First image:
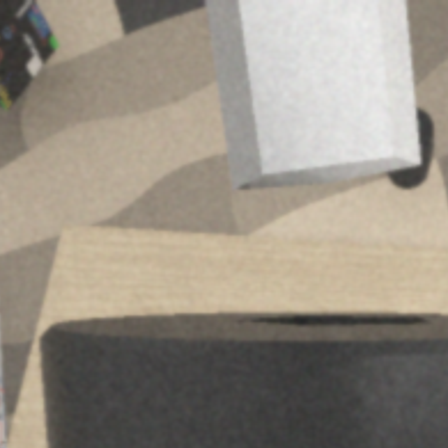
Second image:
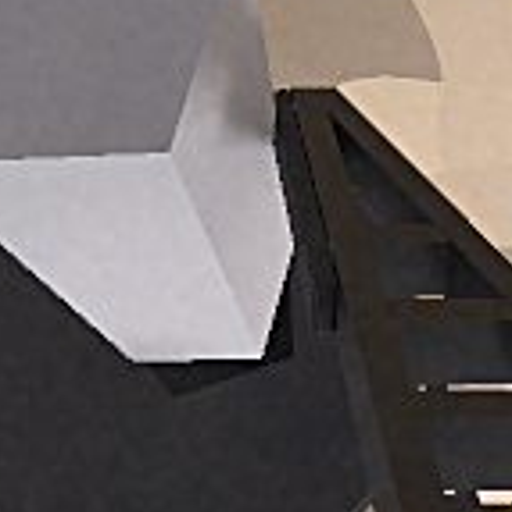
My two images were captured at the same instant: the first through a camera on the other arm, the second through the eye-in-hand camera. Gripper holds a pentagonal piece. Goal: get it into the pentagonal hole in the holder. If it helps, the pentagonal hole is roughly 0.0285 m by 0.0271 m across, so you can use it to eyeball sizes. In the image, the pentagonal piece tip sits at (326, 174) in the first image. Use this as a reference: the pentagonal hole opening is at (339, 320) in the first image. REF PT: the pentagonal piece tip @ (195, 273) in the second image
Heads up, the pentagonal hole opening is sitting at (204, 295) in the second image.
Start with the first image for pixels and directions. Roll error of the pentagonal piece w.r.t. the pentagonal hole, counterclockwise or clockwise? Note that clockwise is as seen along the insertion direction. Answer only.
clockwise
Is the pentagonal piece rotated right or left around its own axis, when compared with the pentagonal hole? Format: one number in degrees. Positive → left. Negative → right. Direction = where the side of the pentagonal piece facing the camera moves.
18.4
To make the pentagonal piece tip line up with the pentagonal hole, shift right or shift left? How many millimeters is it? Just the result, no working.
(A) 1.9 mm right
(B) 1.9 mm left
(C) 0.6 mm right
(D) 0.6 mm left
A
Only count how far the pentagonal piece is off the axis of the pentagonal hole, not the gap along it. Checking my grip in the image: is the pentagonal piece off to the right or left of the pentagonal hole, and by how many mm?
Left, 1.9 mm
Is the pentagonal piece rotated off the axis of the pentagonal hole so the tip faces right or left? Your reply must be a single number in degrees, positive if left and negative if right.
-7.4
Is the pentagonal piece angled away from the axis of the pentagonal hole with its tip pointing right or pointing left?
right
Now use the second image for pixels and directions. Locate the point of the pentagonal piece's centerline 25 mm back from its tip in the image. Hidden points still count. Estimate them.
(173, 233)
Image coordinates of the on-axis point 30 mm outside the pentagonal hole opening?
(213, 255)
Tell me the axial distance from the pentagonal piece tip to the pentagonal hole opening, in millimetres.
19.1
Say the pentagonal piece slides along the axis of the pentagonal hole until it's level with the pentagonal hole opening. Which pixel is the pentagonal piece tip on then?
(190, 296)
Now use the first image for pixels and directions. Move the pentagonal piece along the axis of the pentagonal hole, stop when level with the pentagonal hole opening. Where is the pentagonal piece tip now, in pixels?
(325, 320)
